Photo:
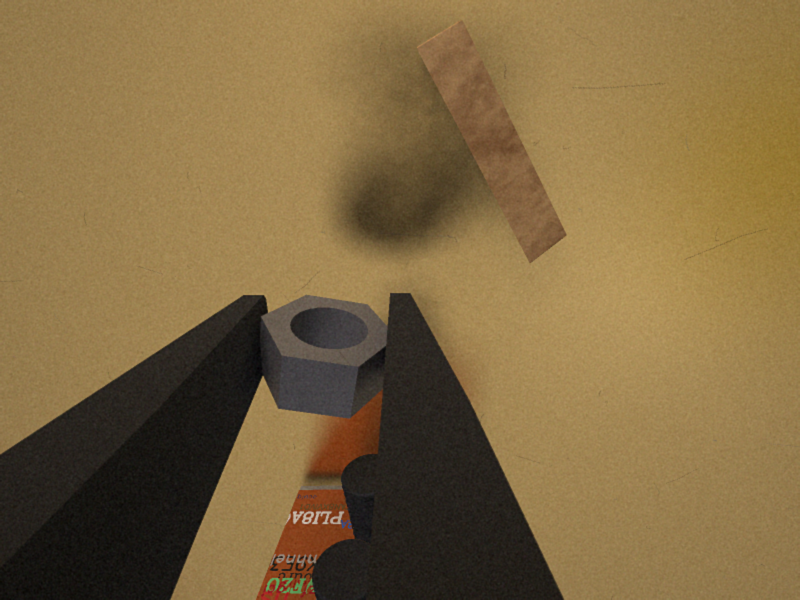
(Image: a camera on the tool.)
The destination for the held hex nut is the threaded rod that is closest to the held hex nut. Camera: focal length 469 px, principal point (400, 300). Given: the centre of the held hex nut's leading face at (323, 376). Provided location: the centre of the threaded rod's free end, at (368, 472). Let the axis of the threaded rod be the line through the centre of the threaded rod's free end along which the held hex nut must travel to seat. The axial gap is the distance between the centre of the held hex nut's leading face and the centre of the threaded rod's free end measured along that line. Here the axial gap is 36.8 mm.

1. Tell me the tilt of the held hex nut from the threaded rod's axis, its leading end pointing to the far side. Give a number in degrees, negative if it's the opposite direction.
8
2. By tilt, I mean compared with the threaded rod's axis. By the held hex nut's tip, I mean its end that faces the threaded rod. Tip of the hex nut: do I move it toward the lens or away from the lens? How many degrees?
Toward the lens, 8°
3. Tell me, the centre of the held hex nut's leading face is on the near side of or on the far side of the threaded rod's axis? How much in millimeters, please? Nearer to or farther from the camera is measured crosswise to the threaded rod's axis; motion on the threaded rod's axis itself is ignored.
near side, 6 mm
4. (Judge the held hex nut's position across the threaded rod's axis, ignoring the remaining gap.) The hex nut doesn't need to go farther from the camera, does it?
Yes, it does.
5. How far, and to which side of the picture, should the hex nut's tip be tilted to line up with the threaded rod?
16° to the right
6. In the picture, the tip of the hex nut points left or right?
left
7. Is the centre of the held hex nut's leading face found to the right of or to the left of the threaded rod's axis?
left
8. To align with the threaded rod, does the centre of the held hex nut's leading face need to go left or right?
right
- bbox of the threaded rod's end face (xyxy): [342, 453, 394, 493]
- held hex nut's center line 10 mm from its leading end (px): (328, 340)
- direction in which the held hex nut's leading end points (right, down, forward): [-0.17, 0.87, 0.46]
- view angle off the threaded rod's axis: 47°
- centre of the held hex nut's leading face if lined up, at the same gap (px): (343, 358)
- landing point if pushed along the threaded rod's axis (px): (351, 494)
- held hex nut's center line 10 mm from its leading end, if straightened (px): (314, 339)
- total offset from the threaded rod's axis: 8 mm
